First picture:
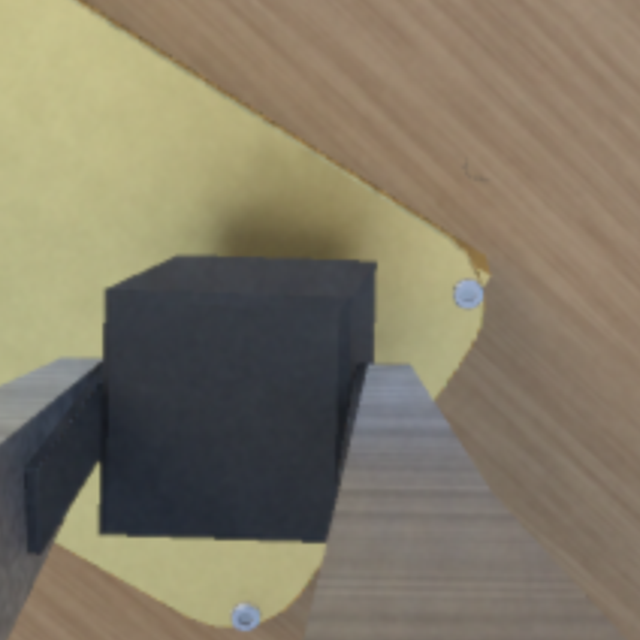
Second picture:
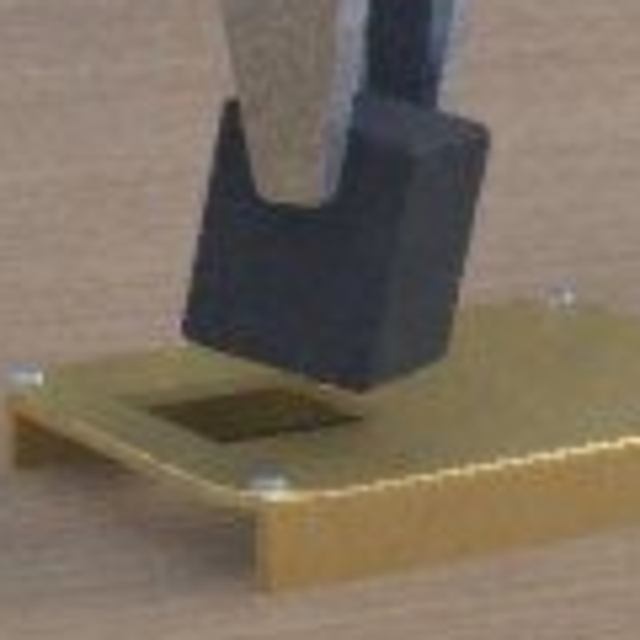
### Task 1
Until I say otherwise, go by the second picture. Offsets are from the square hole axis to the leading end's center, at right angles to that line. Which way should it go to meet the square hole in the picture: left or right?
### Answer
Left

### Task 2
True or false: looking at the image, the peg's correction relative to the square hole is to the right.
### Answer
False

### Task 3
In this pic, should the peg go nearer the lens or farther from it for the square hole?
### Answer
Farther

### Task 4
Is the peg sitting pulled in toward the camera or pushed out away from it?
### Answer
Pulled in toward the camera, 12.6 mm.

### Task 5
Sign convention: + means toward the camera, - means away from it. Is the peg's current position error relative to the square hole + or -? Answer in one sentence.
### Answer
The error is +.

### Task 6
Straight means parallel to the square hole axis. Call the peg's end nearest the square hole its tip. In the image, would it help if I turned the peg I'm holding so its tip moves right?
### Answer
Yes

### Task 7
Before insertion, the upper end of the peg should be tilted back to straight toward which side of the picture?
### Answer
Left
